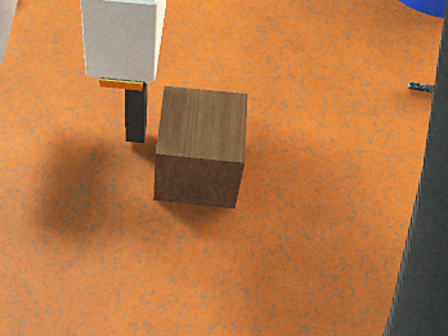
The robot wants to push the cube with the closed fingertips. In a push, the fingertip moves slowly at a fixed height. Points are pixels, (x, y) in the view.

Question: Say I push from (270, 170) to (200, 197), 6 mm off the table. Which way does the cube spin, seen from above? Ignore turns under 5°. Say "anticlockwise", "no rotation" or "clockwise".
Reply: clockwise
